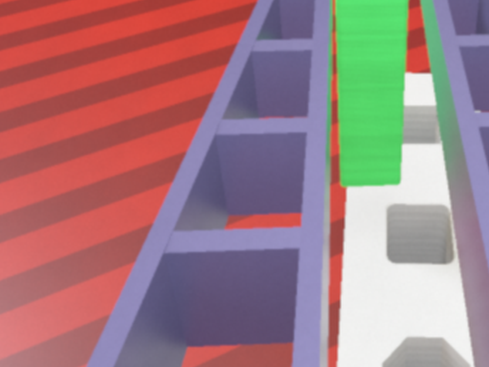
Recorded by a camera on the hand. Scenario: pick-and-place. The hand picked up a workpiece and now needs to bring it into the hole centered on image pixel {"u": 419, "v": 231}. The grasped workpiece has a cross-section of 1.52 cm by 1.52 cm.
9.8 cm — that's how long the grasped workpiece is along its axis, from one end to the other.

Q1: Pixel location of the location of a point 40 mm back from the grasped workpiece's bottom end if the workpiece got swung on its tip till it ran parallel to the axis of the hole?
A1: x=370, y=42

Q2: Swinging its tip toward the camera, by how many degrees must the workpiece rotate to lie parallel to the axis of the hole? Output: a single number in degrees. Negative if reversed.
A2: 0.0

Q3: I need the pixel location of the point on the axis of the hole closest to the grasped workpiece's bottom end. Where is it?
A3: x=422, y=181

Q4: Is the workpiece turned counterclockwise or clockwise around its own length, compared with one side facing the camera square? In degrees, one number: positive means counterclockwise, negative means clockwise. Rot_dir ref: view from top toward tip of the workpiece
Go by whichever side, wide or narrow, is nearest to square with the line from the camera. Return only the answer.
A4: 2.3

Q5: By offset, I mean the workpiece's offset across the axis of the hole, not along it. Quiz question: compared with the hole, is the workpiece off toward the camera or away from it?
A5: Away from it

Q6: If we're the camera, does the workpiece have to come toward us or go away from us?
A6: toward us

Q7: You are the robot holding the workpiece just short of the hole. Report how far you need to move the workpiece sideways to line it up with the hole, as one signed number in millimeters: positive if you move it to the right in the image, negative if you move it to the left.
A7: +13.5 mm

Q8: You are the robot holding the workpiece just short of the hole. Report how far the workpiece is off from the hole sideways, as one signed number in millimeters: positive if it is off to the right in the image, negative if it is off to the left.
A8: -13.5 mm

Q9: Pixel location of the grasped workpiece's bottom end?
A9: x=369, y=161

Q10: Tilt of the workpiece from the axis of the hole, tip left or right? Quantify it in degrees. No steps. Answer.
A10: 0.0°

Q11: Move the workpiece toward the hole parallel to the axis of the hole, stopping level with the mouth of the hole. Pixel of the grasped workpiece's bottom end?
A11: x=369, y=210

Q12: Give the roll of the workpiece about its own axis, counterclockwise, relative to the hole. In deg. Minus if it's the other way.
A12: 3.1

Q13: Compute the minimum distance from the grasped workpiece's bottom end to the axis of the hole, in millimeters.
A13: 14.6 mm
